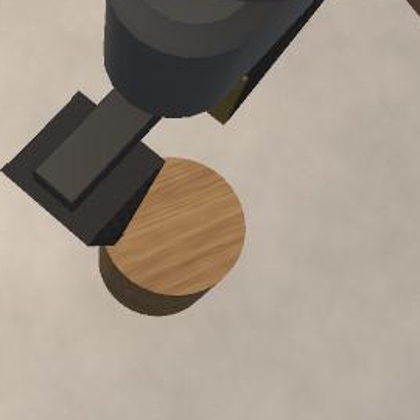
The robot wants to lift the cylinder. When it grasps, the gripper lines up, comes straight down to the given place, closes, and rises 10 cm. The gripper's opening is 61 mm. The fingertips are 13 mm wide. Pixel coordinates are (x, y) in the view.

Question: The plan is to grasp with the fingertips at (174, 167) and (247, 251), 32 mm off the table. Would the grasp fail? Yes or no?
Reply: Yes
